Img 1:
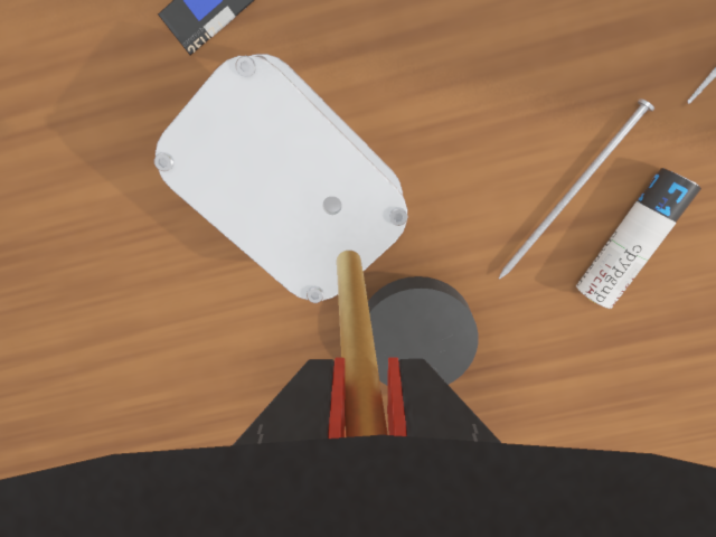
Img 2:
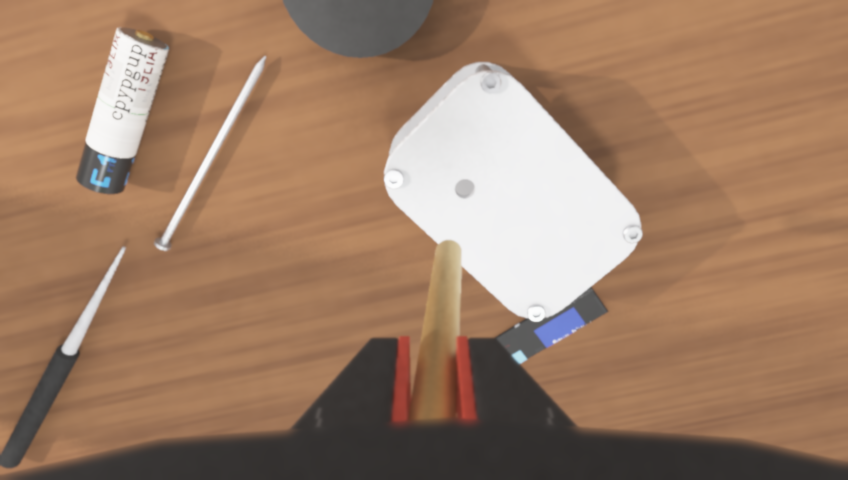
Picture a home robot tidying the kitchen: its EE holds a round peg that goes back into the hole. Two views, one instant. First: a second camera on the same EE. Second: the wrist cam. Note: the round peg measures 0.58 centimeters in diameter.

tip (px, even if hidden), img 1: (348, 260)
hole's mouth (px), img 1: (332, 205)
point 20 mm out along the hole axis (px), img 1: (328, 225)
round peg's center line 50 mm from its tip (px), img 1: (363, 404)
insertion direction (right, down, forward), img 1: [0.01, -0.38, 0.92]
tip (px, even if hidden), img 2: (448, 251)
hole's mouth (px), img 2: (465, 188)
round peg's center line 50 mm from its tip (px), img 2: (436, 374)
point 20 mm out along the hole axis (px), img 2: (469, 212)
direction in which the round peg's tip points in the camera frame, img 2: [0.07, -0.32, 0.95]
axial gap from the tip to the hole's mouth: 45.5 mm
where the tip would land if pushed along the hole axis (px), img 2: (443, 188)
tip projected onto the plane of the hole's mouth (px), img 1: (352, 206)

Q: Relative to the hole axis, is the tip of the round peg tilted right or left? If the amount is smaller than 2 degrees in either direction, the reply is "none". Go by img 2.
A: right

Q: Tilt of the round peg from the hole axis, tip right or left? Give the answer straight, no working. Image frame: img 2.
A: right

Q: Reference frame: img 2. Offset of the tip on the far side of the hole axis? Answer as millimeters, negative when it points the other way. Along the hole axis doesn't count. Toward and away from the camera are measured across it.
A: -1.1

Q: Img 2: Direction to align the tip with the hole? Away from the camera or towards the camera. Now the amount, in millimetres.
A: away, 1.1 mm

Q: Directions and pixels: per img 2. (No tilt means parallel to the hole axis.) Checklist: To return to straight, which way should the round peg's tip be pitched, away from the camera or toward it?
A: The tip should be pitched 4° toward the camera.

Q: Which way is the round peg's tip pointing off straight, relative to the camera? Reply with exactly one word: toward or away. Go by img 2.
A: away

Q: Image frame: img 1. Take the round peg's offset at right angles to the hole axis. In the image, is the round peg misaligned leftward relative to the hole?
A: No
